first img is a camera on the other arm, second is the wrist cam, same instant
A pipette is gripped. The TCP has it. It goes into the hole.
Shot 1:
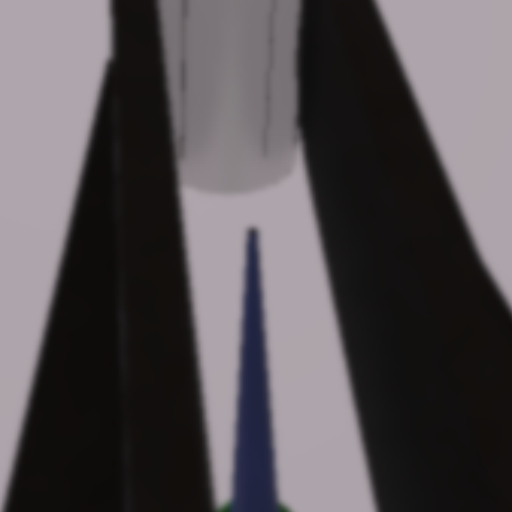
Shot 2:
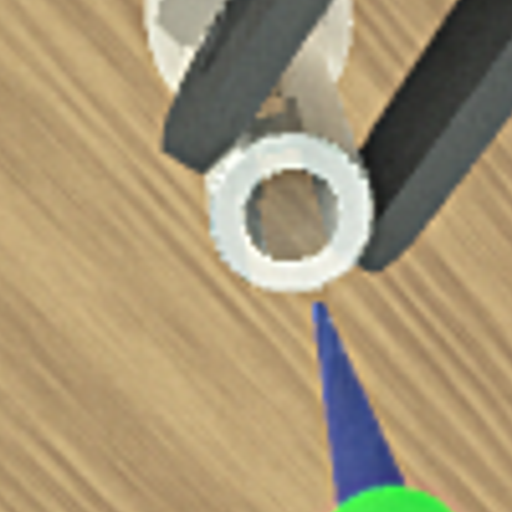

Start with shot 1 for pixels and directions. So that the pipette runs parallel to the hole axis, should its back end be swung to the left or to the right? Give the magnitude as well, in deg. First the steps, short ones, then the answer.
Tip at (252, 230)
30 mm back along its center line: (254, 437)
If it were straight, that would be at (242, 441)
The difference has a component of 12.0 px to the right
At about 8.55 px/mm, that's 12.0 / 8.55 = 1.4 mm
Its back end leans asin(1.4 / 30) = 3° that way, so its tip points to the left
=> 3 degrees left

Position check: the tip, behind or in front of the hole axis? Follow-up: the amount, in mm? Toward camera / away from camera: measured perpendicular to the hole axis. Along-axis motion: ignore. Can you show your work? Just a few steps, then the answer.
Shot 1: tip at (252, 230), hole at (223, 156)
Shot 2: tip at (319, 308), hole at (291, 215)
Let g be the gap along the axis, d the offset away from shot 1's camera, and s the offset to the right in shot 1
s ≈ 3.4 mm
In shot 1 it looks 7.9 mm out along the axis: 0.85 g - 0.53 d + 0.01 s = 7.9
In shot 2 it looks 8.2 mm out along the axis: 0.31 g + 0.77 d + 0.56 s = 8.2
Solving: g = 11.5 mm, d = 3.6 mm
=> 3.6 mm behind

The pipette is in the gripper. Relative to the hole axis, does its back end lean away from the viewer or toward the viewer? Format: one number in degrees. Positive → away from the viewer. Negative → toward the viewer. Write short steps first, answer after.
Tip at (252, 230)
30 mm back along its center line: (254, 437)
If it were straight, that would be at (242, 441)
The difference has a component of 4.9 px away from the viewer
At about 6.14 px/mm, that's 4.9 / 6.14 = 0.8 mm
Its back end leans asin(0.8 / 30) = 2° that way, so its tip points toward the viewer
=> 2
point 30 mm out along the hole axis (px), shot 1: (214, 384)
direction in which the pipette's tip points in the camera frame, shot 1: [-0.06, -0.89, -0.45]
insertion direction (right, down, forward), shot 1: [-0.01, -0.90, -0.43]
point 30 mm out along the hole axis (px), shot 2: (317, 333)
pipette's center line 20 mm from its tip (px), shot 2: (346, 405)
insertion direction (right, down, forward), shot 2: [-0.05, -0.48, 0.87]
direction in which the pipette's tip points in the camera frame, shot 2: [-0.08, -0.52, 0.85]
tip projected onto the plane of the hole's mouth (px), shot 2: (309, 265)
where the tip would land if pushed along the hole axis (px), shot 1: (257, 139)
